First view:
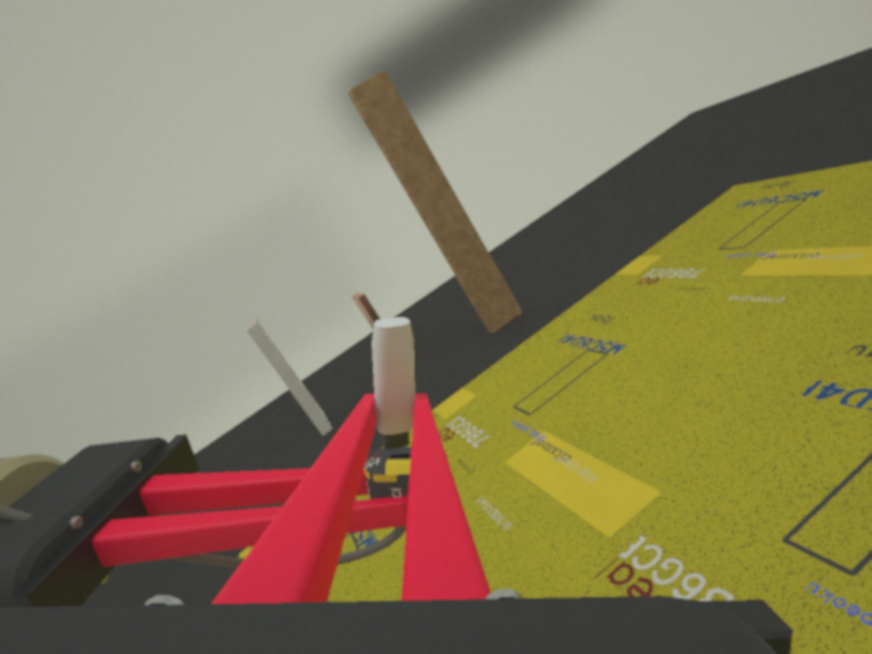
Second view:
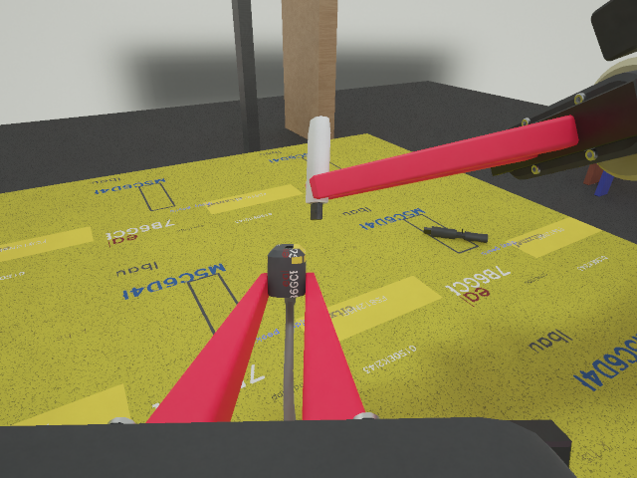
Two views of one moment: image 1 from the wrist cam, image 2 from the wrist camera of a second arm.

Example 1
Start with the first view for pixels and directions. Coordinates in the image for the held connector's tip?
x=396, y=446
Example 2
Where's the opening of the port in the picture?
x=402, y=456
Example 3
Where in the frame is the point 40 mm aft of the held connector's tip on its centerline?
x=392, y=328
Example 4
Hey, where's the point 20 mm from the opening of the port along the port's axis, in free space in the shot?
x=395, y=403
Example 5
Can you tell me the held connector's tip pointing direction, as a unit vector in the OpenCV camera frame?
[0.01, 0.92, 0.40]
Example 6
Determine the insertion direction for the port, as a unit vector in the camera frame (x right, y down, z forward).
[0.11, 0.94, 0.34]
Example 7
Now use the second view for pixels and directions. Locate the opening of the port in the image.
x=289, y=247
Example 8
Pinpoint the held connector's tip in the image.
x=316, y=219
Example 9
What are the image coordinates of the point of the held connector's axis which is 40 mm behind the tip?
x=319, y=124
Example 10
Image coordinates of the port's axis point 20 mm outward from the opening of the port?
x=288, y=198
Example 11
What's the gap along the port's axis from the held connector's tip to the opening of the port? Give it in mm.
11.0 mm
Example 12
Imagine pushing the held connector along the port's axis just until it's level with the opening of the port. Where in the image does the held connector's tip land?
x=316, y=246
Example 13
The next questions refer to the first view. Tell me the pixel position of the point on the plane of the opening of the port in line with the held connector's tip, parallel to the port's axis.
x=401, y=476
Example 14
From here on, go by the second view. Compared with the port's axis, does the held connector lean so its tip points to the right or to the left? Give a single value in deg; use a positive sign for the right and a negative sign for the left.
-3
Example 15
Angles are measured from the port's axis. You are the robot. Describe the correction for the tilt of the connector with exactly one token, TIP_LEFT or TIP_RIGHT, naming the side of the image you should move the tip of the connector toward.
TIP_RIGHT
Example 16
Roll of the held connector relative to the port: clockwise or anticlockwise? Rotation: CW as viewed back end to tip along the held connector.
Anticlockwise
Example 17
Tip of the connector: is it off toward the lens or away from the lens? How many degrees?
Toward the lens, 6°
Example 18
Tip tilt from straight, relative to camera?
6° toward the camera.
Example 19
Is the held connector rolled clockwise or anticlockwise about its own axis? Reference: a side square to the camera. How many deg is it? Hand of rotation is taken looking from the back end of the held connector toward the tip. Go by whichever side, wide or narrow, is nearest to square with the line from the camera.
Anticlockwise, 26 deg
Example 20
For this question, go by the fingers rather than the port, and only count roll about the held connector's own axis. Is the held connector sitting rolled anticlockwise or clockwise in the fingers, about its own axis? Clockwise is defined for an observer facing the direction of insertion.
Anticlockwise
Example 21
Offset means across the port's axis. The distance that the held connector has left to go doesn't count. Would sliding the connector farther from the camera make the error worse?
Yes
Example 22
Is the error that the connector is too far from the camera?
Yes
